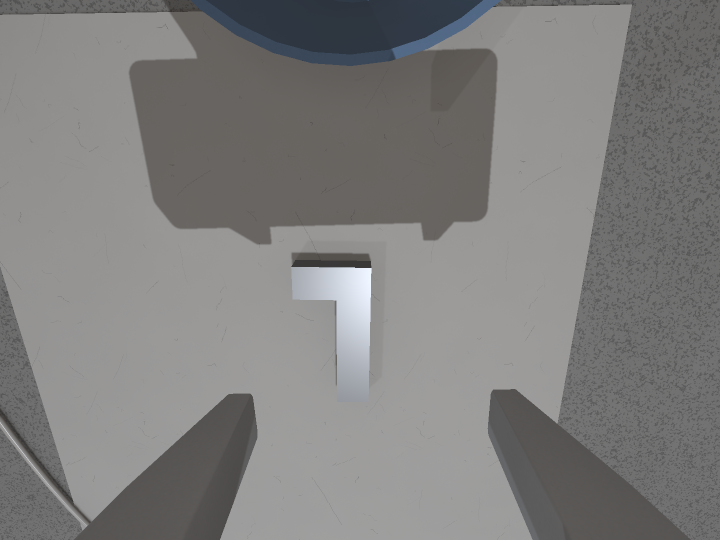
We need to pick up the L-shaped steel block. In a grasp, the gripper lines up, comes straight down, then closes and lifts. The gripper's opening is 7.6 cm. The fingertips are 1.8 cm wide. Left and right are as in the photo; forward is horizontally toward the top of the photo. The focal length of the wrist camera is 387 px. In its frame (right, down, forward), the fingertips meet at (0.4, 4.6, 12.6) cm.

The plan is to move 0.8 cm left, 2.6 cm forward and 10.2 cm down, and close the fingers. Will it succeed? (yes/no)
no

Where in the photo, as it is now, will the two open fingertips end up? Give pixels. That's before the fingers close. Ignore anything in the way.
(286, 253) and (423, 250)

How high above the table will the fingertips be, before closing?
0.9 cm

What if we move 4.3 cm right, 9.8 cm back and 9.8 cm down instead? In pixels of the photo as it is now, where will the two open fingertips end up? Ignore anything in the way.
(375, 441) and (494, 440)

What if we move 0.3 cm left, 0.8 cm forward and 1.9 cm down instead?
(260, 361) and (468, 357)
